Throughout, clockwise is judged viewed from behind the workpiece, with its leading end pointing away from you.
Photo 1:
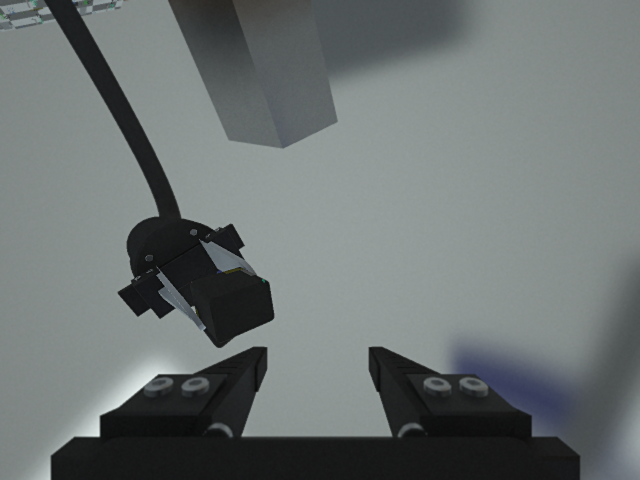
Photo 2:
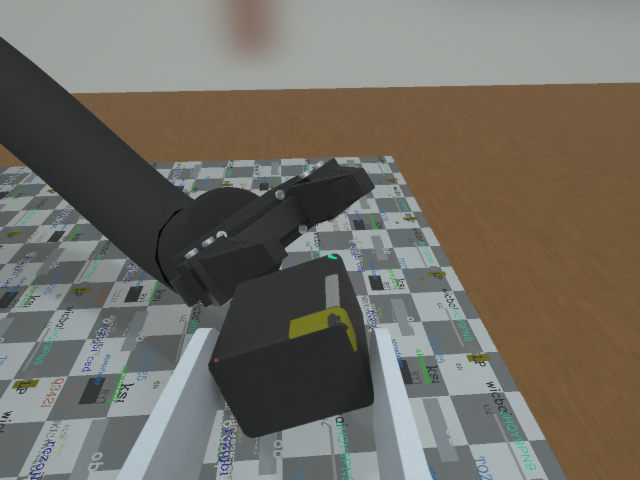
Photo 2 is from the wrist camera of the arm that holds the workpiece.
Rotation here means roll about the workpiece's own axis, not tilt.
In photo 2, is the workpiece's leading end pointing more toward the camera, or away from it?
away
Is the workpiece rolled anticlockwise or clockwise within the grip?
anticlockwise
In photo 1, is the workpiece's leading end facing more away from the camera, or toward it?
toward
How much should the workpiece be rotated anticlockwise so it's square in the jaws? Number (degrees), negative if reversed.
-20
